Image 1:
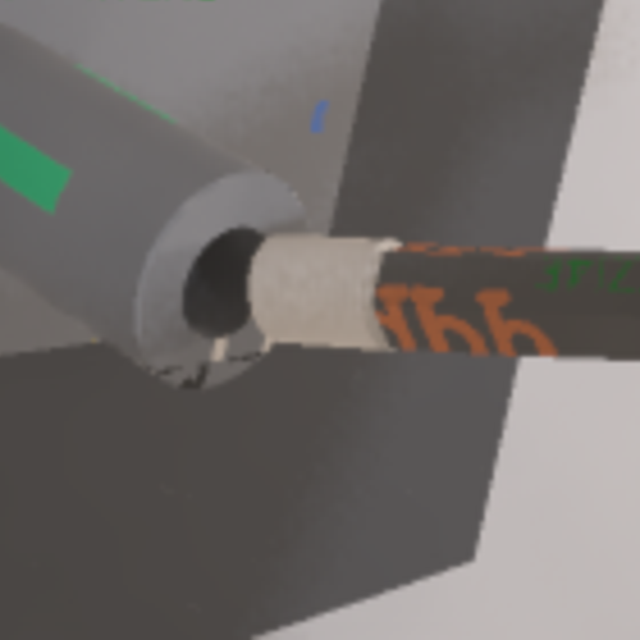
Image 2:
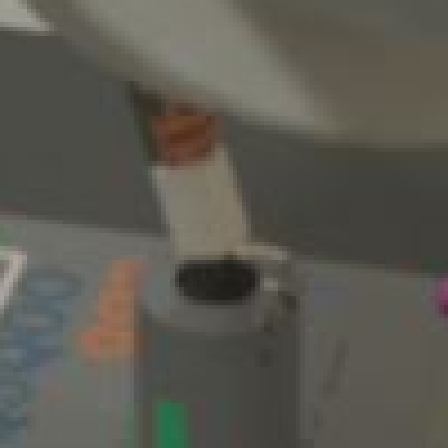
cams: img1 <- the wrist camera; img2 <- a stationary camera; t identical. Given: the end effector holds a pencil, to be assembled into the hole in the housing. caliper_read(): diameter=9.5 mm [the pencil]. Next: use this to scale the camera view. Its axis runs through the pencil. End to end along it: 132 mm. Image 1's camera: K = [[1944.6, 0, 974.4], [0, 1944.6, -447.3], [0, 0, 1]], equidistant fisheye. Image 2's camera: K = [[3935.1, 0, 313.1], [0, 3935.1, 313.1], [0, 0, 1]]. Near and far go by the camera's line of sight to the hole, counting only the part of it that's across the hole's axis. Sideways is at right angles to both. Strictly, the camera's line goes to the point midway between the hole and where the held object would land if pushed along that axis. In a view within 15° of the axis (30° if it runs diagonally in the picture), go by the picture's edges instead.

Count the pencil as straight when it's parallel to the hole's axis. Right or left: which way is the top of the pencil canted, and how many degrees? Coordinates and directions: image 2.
Left, 15.7 degrees
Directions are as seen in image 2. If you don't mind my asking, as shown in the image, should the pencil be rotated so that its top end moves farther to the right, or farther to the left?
Its top end should move 15.7° farther to the right.
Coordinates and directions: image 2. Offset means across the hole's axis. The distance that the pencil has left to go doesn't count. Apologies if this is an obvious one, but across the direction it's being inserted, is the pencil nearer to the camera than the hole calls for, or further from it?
further
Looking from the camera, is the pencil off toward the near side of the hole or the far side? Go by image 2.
Far side
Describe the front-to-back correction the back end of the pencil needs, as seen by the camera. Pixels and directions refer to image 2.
Leaning toward the camera
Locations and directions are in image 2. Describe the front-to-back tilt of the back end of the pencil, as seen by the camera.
Leaning away from the camera
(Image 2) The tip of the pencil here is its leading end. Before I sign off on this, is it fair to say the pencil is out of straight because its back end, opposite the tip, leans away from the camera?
Yes
